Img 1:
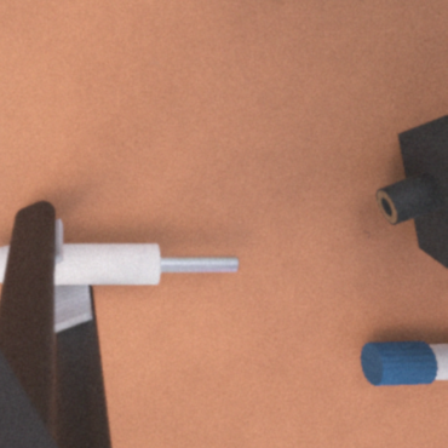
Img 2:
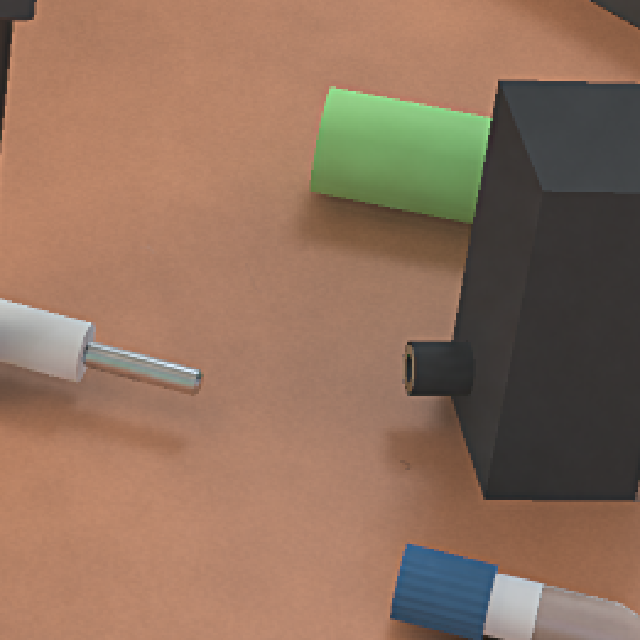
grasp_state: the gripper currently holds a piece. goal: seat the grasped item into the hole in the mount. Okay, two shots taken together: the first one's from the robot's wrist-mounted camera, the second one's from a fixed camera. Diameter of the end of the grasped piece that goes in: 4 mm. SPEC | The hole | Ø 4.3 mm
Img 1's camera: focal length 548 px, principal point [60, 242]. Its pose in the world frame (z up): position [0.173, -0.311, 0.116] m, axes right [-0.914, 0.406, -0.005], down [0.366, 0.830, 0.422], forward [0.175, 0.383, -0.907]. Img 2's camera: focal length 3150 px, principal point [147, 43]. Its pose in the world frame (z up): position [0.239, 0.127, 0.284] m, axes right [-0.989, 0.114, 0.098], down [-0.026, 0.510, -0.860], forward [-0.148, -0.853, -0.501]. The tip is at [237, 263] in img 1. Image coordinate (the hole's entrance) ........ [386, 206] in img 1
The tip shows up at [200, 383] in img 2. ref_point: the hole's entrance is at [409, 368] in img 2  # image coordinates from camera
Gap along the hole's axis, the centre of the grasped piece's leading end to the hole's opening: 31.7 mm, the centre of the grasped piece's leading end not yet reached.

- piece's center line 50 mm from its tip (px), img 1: [12, 264]
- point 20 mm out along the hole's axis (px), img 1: [291, 242]
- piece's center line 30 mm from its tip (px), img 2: [9, 332]
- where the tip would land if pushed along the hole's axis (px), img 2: [409, 386]
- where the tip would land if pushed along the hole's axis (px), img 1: [382, 209]
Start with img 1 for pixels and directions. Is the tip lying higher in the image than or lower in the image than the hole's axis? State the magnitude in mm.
lower, 0.3 mm
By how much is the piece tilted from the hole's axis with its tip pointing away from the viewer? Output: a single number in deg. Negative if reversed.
13.2
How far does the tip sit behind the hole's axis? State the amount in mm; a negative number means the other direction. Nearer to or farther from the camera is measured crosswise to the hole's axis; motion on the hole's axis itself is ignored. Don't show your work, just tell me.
2.6
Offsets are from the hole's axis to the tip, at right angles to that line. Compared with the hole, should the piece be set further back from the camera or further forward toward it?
Further forward
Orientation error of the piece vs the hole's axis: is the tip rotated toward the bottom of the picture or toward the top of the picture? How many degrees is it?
down, 19.8 degrees
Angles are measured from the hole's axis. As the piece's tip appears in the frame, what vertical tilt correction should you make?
Tip tilted up
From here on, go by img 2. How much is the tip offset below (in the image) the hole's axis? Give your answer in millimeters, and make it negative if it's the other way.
2.6
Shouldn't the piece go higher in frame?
Yes
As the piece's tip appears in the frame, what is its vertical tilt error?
Tip tilted down
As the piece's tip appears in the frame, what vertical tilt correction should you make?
Tip tilted up
